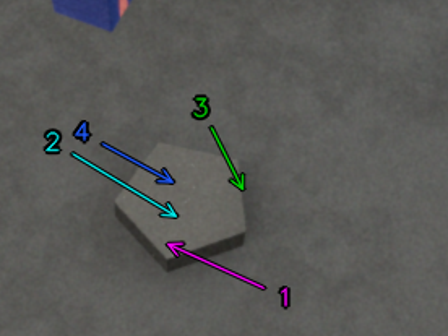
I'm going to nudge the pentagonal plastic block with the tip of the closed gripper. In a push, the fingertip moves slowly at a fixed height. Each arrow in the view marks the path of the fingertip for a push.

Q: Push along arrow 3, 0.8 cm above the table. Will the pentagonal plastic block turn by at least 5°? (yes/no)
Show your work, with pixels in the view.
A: The push goes from [211, 127] to [242, 189].
In the view, it goes mostly down.
The center of mass is at [184, 205].
The push's line passes right of the center of mass.
Pushing down, right of the center of mass, turns it clockwise.
Answer: yes
